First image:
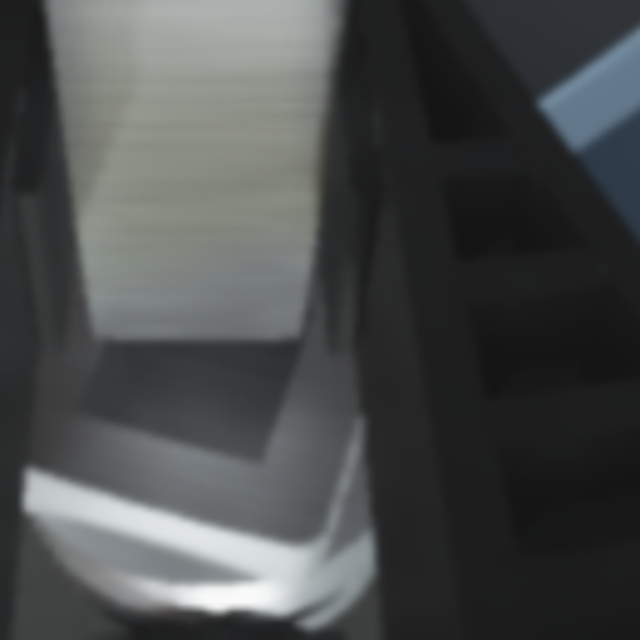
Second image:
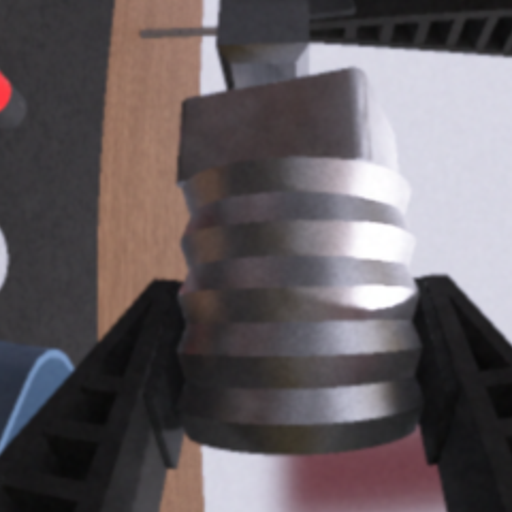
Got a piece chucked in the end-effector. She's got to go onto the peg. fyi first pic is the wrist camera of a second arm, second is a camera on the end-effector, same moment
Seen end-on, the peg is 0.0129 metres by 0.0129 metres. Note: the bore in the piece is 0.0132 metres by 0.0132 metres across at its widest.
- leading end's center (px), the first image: (197, 361)
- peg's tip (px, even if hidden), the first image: (196, 269)
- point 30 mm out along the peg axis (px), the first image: (196, 419)
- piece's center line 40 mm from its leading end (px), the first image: (214, 516)
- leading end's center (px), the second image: (296, 120)
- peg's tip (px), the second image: (265, 80)
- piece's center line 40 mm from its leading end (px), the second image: (302, 422)
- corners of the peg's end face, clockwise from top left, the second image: (230, 64), (295, 63), (296, 95), (237, 96)
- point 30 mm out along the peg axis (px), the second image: (262, 291)
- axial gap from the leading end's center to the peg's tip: 6 mm
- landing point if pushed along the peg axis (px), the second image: (295, 80)
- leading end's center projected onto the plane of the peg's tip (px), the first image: (197, 324)

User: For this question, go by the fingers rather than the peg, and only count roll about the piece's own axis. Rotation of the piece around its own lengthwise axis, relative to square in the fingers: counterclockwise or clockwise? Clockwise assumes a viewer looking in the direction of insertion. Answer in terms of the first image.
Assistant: counterclockwise

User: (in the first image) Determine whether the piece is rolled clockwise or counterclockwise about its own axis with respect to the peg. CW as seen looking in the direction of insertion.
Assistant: counterclockwise

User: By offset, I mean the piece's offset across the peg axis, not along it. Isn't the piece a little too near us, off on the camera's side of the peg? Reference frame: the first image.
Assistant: Yes

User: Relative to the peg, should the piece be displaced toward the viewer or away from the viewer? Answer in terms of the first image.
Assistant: Away from the viewer

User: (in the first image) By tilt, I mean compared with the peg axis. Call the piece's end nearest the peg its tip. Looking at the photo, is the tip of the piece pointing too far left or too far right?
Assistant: It's pointing too far left.

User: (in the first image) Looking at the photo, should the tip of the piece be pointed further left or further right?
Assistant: It should be pointed further right.

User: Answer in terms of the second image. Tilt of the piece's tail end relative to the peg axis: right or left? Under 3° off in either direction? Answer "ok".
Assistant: ok
